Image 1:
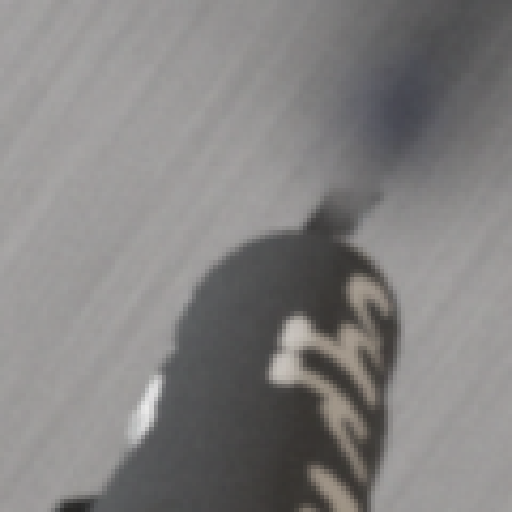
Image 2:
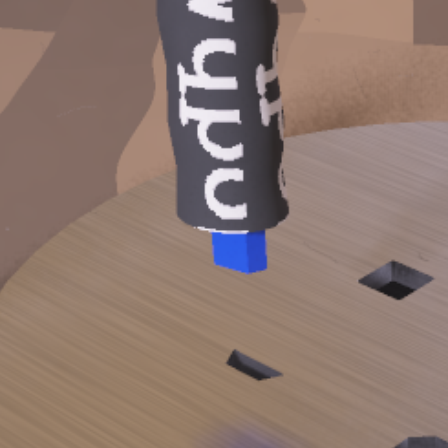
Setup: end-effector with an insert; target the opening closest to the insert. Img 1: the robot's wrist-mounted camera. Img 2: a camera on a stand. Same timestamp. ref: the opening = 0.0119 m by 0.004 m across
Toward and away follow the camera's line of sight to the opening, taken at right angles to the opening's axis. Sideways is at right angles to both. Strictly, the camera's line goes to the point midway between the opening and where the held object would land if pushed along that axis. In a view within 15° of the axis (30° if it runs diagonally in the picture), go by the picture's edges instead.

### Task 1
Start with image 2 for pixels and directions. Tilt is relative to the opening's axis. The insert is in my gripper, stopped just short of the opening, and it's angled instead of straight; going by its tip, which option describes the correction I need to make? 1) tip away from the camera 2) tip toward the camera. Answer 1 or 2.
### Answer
1

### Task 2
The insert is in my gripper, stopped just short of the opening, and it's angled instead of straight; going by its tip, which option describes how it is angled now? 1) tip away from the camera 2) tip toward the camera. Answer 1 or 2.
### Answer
2

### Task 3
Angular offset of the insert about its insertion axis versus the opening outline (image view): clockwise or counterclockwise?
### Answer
counterclockwise

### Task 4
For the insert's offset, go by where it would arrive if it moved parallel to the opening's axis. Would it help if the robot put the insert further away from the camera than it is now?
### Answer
No

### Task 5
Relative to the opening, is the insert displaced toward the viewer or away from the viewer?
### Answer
Away from the viewer

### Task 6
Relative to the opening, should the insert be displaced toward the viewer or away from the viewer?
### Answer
Toward the viewer

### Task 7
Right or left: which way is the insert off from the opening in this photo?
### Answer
It's off to the left.

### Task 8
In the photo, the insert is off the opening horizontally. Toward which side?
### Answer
The left side
